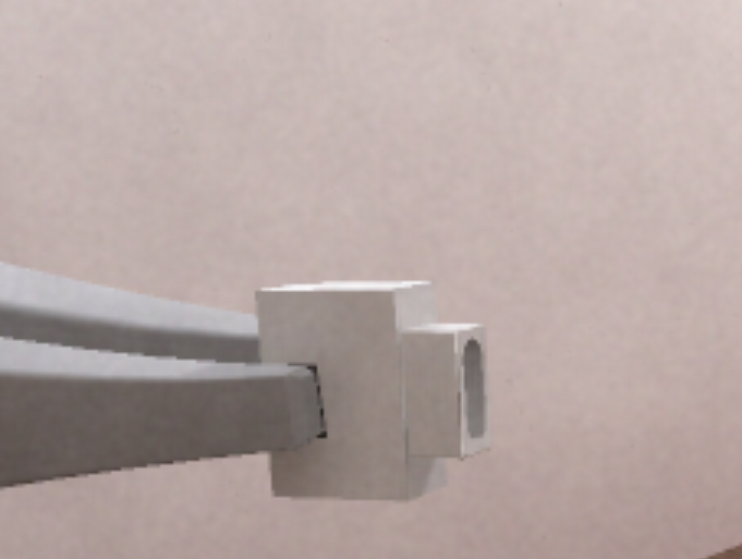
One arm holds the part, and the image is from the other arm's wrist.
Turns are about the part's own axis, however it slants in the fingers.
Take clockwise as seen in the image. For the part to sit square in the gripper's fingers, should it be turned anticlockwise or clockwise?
anticlockwise
